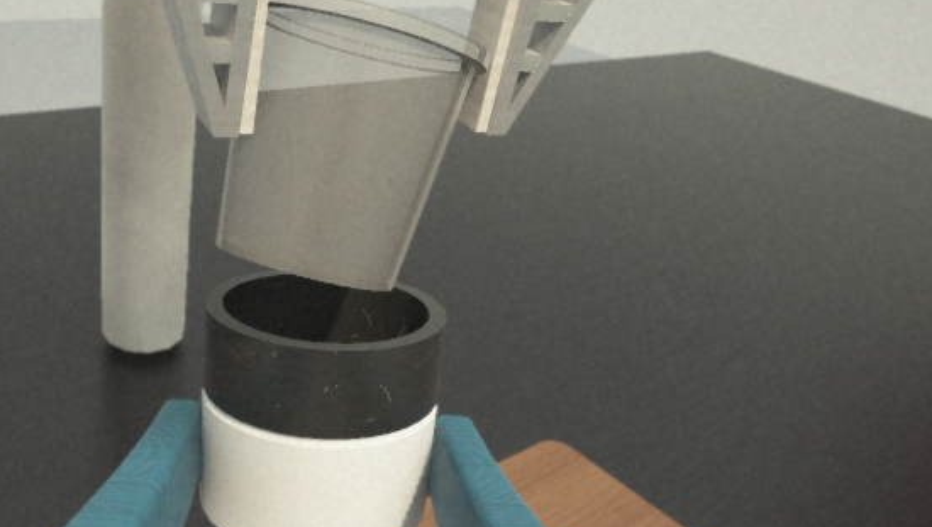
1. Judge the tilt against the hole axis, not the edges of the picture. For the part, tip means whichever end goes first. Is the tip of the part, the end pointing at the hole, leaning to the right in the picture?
No
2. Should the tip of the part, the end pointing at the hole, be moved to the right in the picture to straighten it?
Yes
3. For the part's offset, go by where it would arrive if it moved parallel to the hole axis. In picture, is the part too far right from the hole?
No
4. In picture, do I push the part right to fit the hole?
Yes
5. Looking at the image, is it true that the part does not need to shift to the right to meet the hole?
No
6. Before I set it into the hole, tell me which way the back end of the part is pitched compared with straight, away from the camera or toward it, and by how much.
Away from the camera by 10°
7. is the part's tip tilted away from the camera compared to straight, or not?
no
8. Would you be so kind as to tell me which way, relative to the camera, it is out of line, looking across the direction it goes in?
Toward the camera
